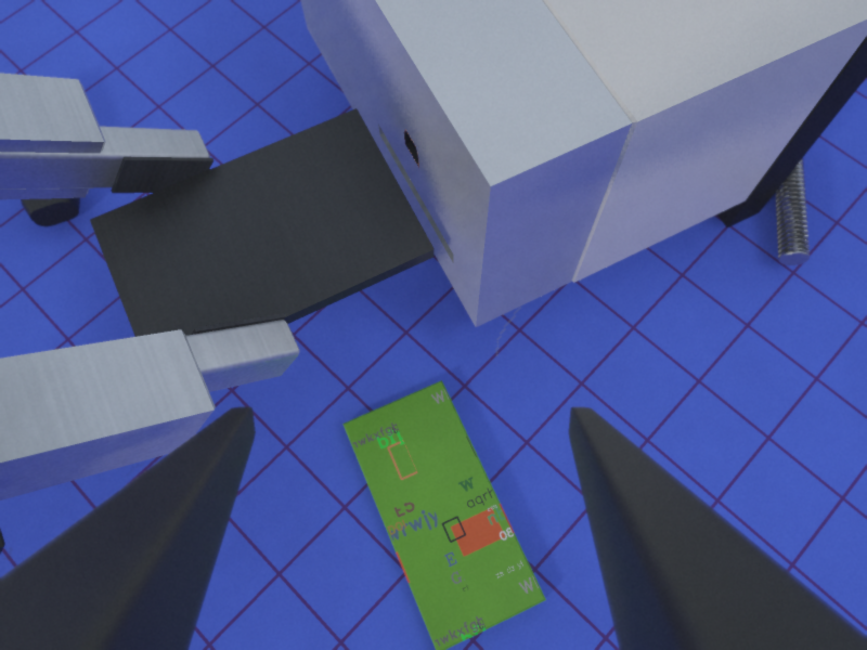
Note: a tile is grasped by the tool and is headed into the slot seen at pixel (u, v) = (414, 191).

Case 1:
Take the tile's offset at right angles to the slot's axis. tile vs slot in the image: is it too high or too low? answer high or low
high
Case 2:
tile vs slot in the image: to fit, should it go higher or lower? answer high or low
low
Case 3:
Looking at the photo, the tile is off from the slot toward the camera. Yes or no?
Yes
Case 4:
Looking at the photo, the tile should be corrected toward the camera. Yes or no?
No
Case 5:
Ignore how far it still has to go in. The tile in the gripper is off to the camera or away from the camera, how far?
To the camera, 10.4 mm.
